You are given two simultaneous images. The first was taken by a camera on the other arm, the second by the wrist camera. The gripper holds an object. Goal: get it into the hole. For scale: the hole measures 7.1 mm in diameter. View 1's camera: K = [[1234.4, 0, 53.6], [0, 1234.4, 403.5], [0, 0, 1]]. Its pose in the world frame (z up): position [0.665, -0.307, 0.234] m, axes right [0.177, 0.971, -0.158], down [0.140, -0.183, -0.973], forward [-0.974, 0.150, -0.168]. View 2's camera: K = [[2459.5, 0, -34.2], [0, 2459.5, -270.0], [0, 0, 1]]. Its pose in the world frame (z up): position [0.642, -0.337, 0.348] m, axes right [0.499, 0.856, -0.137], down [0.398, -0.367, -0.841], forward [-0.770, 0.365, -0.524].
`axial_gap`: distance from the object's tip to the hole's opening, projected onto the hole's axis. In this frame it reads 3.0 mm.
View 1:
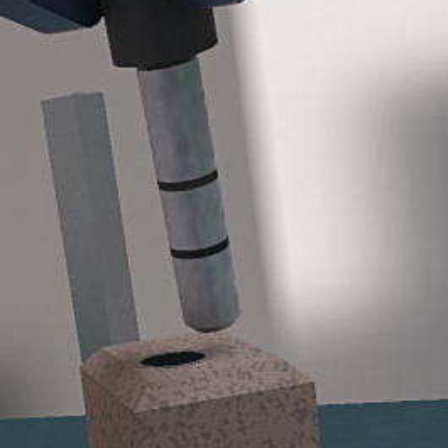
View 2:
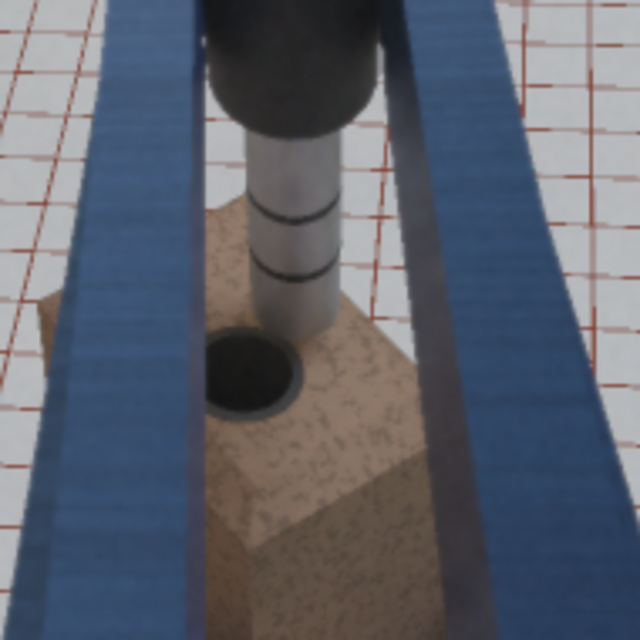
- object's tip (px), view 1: (213, 324)
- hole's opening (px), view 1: (172, 359)
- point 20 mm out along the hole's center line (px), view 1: (152, 176)
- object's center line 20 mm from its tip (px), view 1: (182, 149)
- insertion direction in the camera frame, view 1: [0.13, 0.97, 0.22]
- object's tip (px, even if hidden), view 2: (295, 307)
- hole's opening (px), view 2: (242, 373)
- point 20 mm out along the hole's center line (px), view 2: (234, 171)
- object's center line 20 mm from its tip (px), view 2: (293, 154)
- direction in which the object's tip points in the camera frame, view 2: [0.10, 0.67, 0.73]
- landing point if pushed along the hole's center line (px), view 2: (296, 336)
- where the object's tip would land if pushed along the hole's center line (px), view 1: (216, 351)
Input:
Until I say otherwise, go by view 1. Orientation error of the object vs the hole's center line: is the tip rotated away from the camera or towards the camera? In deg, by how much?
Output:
12.4 deg away
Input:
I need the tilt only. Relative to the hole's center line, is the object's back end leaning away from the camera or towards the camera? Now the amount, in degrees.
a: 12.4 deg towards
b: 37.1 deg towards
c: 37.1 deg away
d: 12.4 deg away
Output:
a
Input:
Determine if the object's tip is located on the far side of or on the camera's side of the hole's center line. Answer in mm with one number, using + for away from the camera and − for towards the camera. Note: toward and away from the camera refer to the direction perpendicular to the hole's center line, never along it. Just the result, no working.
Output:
2.0
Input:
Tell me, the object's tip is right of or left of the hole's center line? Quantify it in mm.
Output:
4.8 mm right
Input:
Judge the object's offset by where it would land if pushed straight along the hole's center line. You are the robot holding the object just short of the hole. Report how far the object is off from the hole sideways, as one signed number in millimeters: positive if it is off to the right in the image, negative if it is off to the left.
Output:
+4.8 mm
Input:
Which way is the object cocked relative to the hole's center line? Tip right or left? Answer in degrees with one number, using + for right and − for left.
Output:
4.2
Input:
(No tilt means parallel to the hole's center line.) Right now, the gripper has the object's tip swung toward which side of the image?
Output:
Right
